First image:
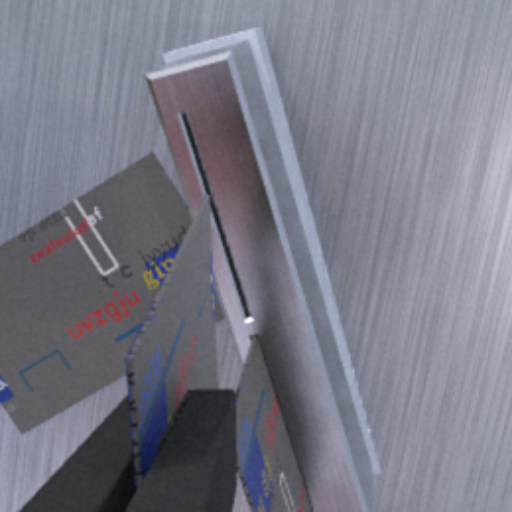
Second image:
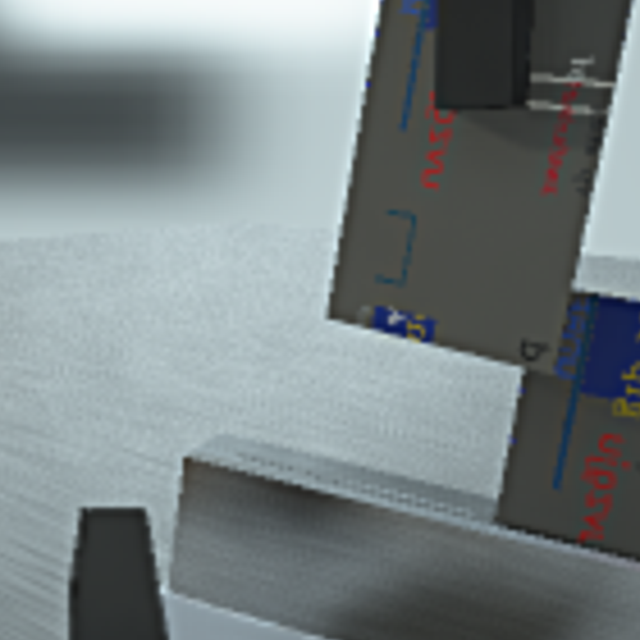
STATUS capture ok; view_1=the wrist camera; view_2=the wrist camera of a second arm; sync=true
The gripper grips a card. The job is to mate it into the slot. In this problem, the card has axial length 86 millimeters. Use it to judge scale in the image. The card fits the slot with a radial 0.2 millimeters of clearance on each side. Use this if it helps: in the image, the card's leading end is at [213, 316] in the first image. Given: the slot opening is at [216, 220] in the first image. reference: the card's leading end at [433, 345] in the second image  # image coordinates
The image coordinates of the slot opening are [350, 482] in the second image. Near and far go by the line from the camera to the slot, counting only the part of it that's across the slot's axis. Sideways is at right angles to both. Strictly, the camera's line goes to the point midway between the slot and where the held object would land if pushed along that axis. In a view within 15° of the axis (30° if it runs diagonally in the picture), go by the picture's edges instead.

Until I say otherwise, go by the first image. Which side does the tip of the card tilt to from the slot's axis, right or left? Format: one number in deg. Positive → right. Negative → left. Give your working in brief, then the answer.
Tip at [213, 316]
30 mm back along its center line: [196, 373]
If it were straight, that would be at [188, 374]
The difference has a component of 6.9 px right
At about 5.4 px/mm, that's 6.9 / 5.4 = 1.3 mm
Its back end leans asin(1.3 / 30) = 2° that way, so its tip points left
Answer: -2

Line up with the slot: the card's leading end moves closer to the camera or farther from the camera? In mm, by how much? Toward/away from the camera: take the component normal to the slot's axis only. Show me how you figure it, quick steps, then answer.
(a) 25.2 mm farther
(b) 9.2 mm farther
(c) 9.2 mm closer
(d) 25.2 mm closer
The first image: tip at [213, 316], slot at [216, 220]
The second image: tip at [433, 345], slot at [350, 482]
Let g be the gap along the axis, d the offset away from the first image's camera, and s the offset to the right in the first image
s ≈ 9.1 mm
In the first image it looks 18.5 mm out along the axis: 0.3 g + 0.95 d - 0.06 s = 18.5
In the second image it looks 32.0 mm out along the axis: 0.95 g - 0.26 d + 0.18 s = 32.0
Solving: g = 34.5 mm, d = 9.2 mm
Answer: c

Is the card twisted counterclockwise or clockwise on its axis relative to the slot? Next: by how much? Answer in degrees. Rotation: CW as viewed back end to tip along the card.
Clockwise, 15 deg

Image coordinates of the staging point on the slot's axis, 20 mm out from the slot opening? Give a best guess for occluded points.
[203, 243]

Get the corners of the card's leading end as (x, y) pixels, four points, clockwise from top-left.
[205, 201], [210, 201], [220, 422], [216, 422]

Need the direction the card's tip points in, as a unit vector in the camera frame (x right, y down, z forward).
[-0.03, -0.32, 0.95]

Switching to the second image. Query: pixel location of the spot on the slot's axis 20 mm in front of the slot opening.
[364, 397]

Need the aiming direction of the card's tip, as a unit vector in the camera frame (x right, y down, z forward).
[-0.14, 0.97, 0.20]

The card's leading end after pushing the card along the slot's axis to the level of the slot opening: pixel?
[407, 495]

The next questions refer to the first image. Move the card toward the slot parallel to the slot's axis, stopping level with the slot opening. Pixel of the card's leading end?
[234, 267]

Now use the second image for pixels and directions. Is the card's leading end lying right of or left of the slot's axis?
Right

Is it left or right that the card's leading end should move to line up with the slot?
Left
